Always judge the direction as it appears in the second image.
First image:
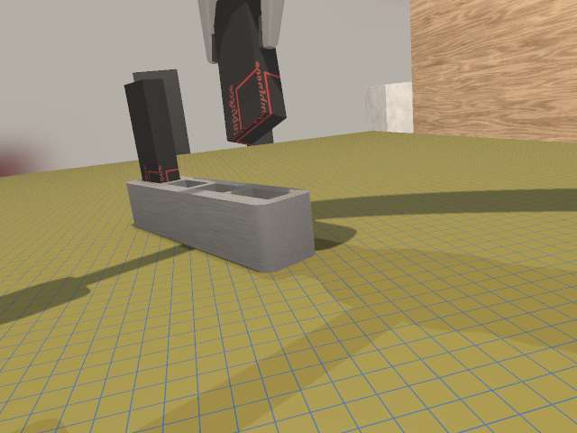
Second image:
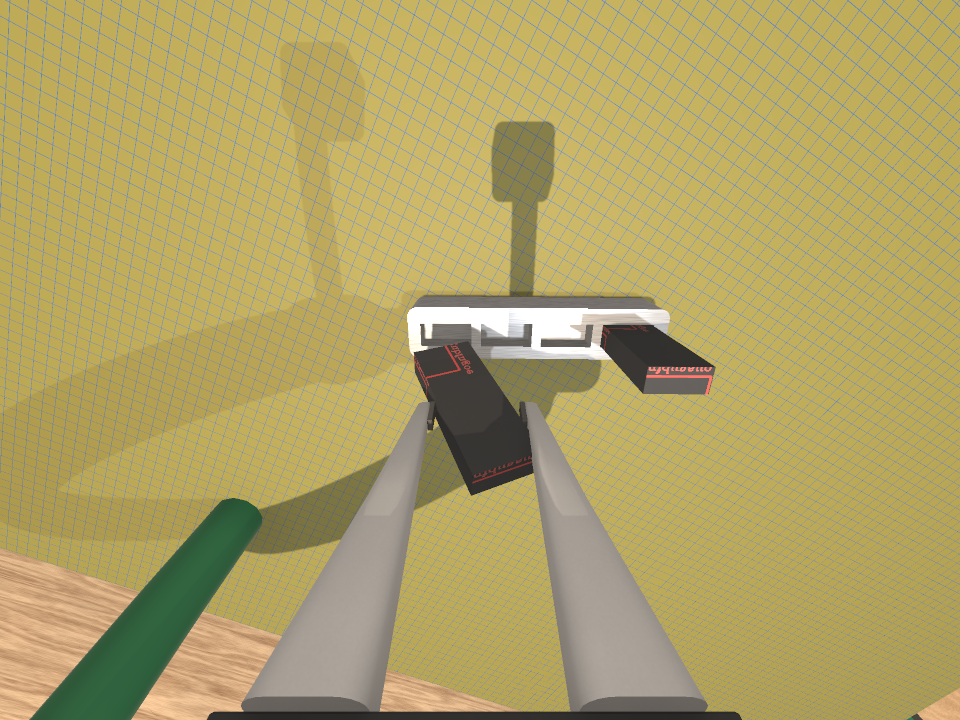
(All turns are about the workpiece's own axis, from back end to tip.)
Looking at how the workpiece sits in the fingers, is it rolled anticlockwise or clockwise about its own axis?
Clockwise
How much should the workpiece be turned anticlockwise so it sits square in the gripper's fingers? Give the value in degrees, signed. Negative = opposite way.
4
